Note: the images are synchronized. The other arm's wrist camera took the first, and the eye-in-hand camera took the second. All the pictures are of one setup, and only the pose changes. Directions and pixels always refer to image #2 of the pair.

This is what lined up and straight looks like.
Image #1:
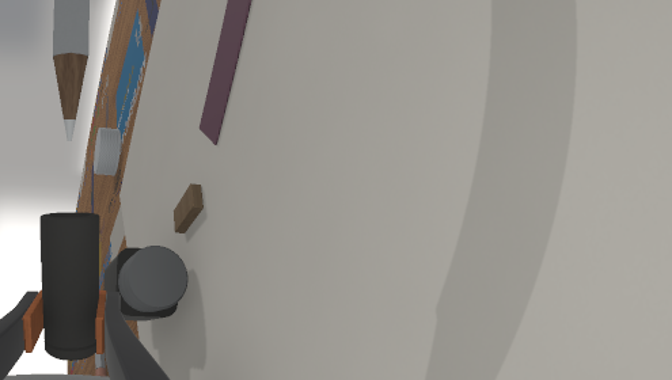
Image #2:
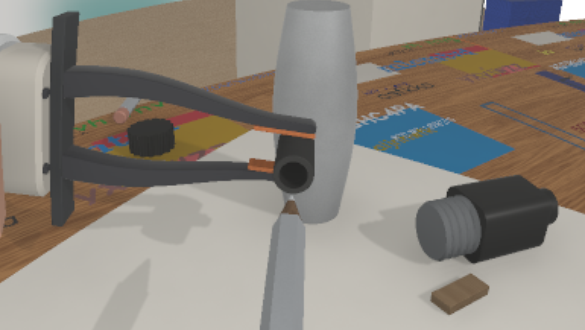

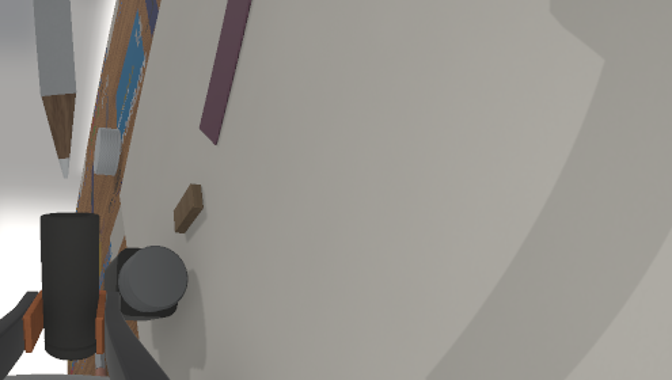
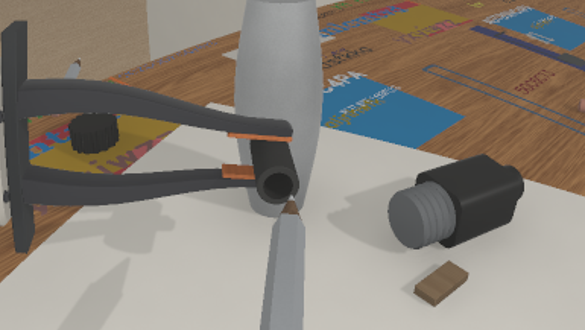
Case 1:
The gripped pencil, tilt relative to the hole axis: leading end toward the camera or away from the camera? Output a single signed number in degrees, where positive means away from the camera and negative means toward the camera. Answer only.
7
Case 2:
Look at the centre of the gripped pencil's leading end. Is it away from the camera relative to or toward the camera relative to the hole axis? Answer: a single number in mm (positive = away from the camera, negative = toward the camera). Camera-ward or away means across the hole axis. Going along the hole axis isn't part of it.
0
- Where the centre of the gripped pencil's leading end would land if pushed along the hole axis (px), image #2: (288, 183)
